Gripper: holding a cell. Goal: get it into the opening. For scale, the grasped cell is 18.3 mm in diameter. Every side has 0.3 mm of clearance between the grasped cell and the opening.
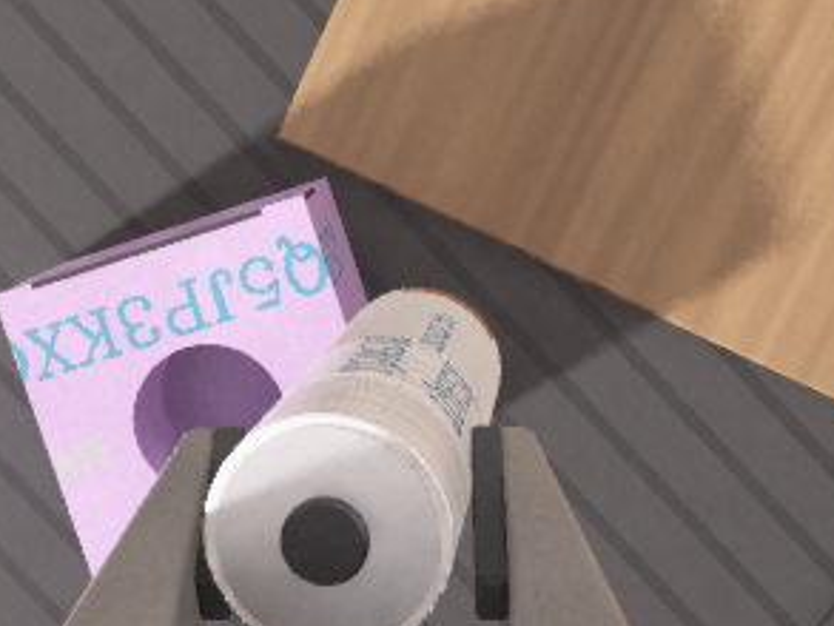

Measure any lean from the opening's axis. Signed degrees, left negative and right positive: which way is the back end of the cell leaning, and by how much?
-4°
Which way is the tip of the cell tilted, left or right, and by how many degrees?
Right, 4 degrees
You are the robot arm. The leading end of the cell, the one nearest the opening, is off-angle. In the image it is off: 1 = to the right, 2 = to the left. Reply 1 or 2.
1
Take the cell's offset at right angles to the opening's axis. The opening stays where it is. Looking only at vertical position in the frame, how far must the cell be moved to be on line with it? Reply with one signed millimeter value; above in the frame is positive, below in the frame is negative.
-8.8 mm
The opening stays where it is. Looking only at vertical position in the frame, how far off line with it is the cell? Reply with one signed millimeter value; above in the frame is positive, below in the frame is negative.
+8.8 mm
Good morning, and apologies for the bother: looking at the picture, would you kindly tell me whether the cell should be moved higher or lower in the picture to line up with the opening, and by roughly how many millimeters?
Lower, by 8.8 mm
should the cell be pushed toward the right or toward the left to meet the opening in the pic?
toward the left
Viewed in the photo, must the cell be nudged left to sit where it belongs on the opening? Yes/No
Yes
